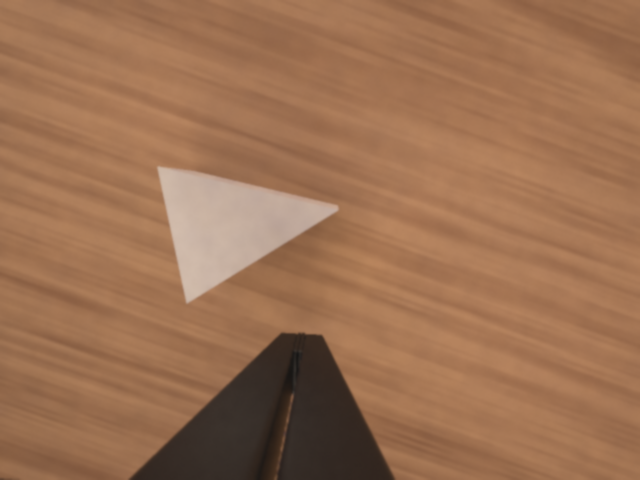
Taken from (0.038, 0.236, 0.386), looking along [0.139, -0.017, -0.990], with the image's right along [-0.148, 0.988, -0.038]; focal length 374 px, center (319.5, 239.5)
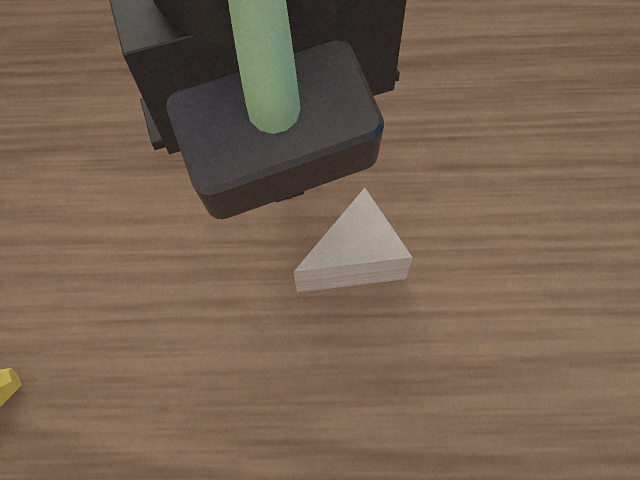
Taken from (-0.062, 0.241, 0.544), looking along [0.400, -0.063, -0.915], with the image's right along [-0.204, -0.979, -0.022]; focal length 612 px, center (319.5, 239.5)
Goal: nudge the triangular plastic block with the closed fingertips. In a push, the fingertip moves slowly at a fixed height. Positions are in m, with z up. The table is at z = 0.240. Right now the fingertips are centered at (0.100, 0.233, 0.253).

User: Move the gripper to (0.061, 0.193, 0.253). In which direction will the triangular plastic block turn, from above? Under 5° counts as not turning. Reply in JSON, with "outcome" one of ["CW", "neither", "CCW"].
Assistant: {"outcome": "CW"}

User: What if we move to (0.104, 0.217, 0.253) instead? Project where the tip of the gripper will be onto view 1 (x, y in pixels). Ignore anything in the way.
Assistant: (258, 355)
